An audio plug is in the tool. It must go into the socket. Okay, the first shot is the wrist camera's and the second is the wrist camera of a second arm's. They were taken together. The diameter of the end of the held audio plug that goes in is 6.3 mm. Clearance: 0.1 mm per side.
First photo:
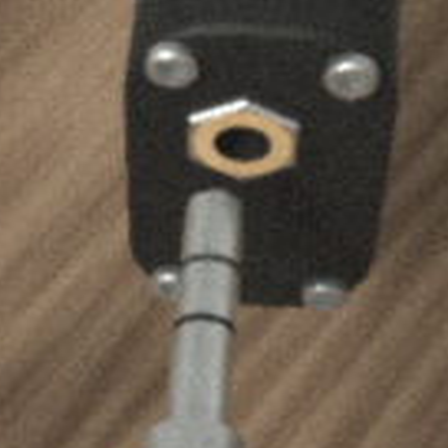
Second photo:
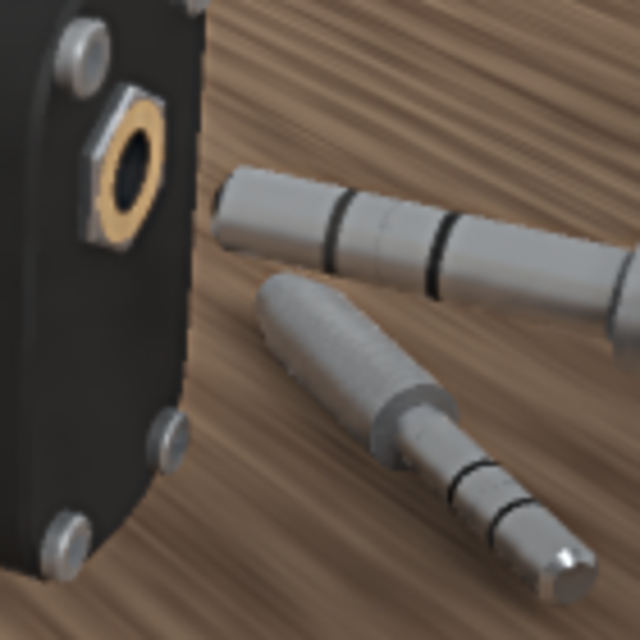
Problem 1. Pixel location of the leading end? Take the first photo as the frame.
(216, 202)
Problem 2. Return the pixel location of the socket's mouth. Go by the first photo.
(242, 144)
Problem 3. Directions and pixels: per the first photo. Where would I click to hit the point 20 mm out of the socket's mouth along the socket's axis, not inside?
(230, 292)
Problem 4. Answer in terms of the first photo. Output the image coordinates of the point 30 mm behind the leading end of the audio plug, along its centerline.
(194, 444)
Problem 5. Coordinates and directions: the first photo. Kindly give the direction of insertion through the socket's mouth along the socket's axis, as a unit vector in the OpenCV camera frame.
[0.08, -0.80, 0.60]
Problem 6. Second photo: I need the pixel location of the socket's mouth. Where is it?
(131, 171)
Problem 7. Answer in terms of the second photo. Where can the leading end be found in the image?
(222, 205)
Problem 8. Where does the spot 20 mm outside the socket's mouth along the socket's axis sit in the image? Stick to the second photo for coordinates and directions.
(385, 228)
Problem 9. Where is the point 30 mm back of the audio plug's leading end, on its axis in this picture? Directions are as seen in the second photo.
(635, 299)
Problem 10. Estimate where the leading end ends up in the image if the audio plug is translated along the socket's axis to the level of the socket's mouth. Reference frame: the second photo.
(118, 181)
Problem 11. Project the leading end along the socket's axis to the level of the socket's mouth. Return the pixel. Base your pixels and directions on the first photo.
(222, 142)
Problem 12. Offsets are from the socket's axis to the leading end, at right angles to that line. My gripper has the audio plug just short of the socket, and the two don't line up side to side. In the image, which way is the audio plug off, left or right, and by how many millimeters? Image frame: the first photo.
Left, 2.3 mm
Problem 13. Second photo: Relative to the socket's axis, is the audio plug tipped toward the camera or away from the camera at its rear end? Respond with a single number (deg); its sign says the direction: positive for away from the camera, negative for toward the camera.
0
